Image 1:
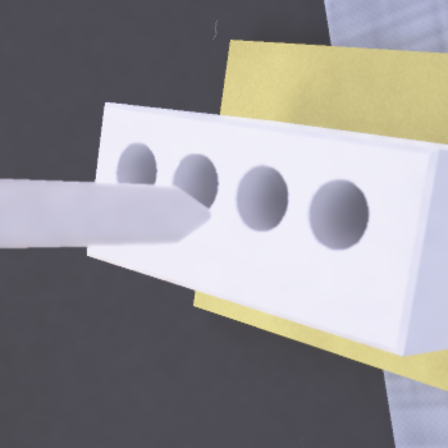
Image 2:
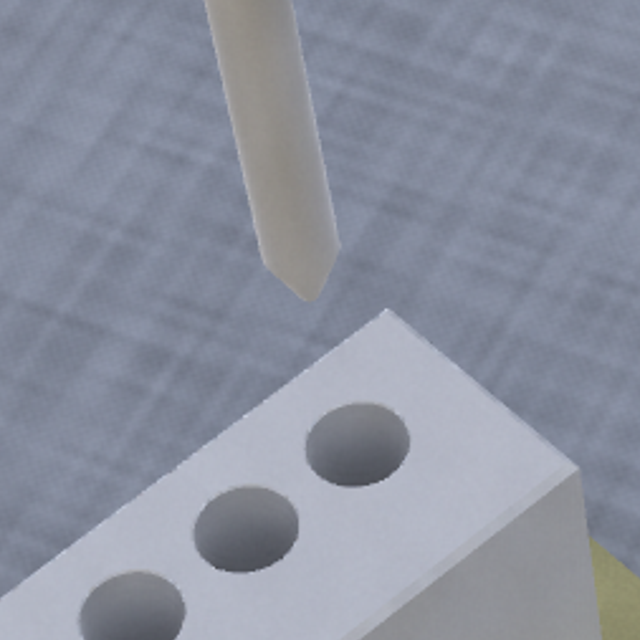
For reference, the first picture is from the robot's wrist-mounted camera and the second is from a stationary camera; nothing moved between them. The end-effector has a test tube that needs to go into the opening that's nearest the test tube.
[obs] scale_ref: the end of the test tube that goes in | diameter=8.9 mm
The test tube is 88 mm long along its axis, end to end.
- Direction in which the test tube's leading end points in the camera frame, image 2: [0.10, 0.57, 0.81]
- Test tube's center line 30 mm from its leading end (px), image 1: (57, 214)

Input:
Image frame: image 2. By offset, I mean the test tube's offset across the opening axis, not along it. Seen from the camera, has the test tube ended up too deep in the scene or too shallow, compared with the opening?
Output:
Too shallow

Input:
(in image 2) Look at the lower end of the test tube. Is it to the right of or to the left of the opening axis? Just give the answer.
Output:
Left

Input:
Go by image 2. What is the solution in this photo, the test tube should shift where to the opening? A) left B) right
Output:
B

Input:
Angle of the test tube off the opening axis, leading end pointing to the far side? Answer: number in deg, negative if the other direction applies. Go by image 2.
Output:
0
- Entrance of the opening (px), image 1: (337, 214)
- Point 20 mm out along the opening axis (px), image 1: (265, 214)
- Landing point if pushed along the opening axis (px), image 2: (344, 459)
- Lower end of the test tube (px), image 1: (205, 215)
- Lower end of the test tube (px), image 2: (309, 294)
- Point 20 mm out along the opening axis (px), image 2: (336, 339)
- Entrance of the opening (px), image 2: (357, 443)
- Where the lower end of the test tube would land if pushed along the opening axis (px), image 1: (324, 216)
